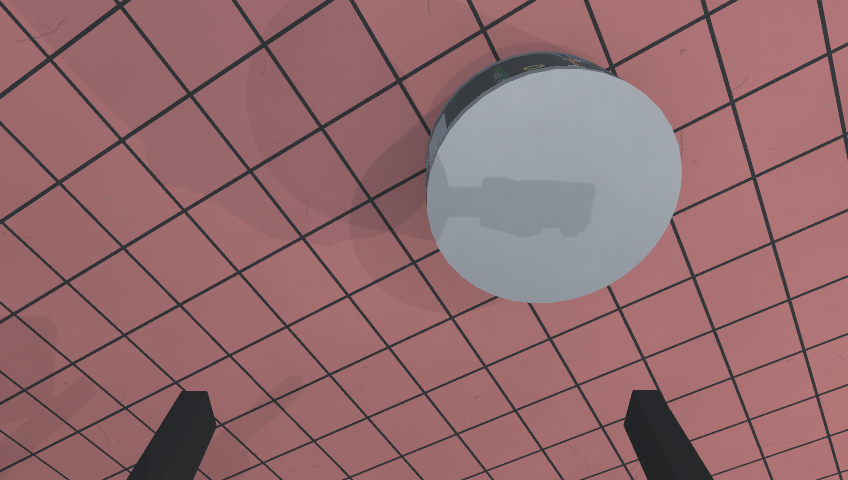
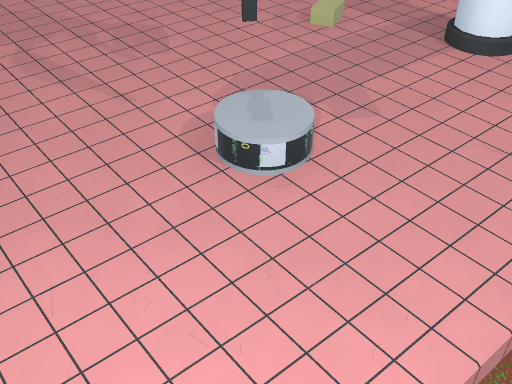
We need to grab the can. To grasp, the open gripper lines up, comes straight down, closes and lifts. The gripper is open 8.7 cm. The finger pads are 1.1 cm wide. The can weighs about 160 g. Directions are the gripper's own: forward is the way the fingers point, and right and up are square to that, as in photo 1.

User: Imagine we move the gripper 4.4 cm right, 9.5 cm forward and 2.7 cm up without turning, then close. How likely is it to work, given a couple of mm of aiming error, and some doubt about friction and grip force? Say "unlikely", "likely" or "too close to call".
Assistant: likely
